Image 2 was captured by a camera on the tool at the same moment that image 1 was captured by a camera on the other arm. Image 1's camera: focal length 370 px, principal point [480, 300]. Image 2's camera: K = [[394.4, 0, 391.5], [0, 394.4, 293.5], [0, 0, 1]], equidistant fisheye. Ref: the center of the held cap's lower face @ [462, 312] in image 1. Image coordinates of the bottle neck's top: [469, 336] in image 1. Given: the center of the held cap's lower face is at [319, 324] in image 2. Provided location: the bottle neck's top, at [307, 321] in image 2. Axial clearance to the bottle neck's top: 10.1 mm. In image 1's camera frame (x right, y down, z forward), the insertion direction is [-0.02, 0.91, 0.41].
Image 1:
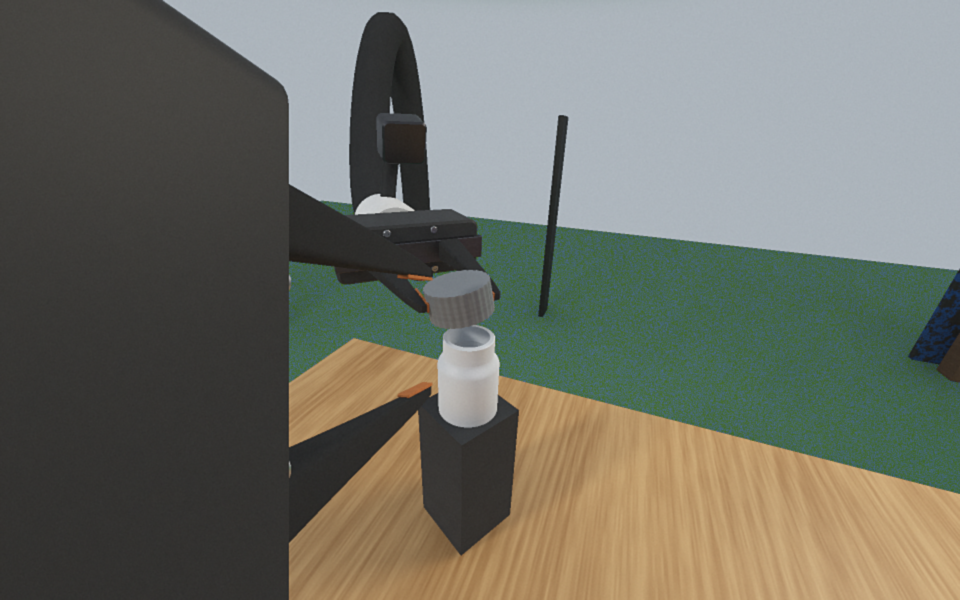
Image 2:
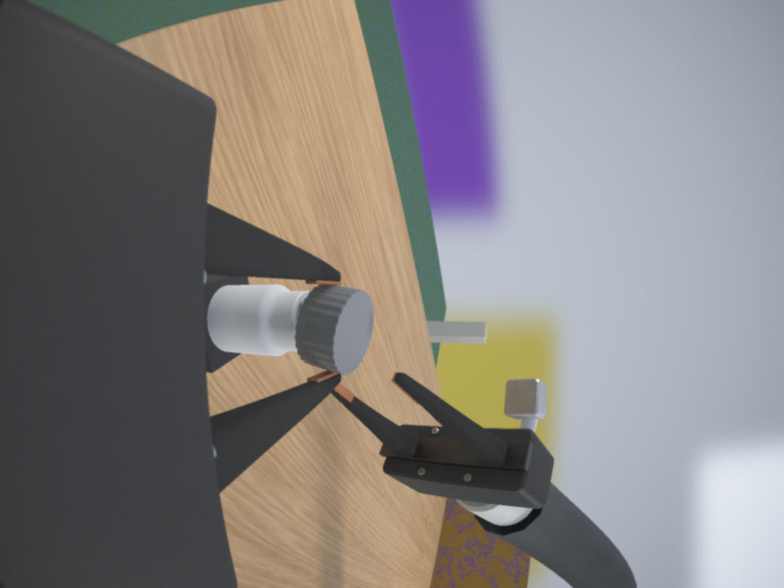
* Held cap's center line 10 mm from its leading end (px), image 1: [458, 295]
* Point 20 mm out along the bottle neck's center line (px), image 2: [348, 322]
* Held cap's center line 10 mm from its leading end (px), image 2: [339, 329]
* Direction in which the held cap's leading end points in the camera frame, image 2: [-0.92, -0.17, 0.35]
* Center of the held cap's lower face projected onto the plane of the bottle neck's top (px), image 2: [298, 323]
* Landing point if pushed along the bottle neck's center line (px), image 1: [462, 329]
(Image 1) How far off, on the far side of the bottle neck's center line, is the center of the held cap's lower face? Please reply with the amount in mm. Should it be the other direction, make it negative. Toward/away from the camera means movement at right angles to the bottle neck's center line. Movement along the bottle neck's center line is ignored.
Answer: 7.8
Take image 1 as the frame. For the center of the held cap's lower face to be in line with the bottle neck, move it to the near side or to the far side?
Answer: Near side
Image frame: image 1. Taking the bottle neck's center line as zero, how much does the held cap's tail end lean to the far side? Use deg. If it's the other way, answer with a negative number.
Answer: 0
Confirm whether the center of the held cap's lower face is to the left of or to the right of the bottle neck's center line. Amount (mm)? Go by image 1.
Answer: 3.6 mm left
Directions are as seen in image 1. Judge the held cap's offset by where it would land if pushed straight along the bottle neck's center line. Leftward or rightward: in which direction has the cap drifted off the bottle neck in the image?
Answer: Leftward
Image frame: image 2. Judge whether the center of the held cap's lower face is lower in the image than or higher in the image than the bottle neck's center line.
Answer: Lower
